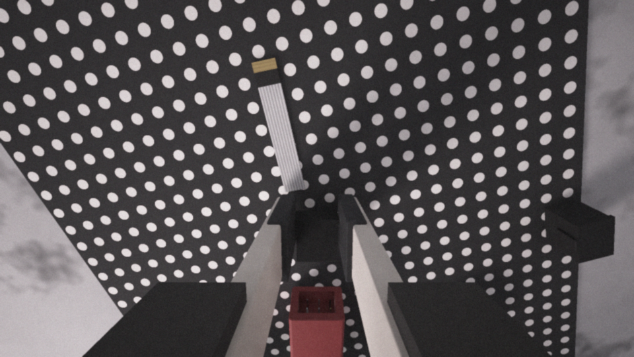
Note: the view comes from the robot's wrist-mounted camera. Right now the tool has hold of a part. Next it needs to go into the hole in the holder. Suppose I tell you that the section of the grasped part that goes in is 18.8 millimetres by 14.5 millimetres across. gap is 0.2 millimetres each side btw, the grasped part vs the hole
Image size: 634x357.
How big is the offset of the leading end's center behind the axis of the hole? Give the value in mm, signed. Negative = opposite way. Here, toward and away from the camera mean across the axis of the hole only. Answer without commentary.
0.0
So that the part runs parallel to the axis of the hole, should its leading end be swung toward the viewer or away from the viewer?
away
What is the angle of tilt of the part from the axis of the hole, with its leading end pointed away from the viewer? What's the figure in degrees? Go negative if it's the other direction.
-10
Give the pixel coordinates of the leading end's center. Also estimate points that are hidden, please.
(316, 255)
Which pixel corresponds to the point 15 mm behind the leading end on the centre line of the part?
(316, 225)
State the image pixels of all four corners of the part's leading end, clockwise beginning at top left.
(298, 248), (335, 248), (337, 262), (296, 262)
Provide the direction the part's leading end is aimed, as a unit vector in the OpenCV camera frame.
[0.00, 0.98, 0.18]
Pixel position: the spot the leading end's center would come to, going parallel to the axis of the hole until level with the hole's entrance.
(316, 301)
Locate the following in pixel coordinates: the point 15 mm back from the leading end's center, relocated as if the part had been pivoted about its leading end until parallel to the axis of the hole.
(316, 228)
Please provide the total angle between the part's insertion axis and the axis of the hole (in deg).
10 deg
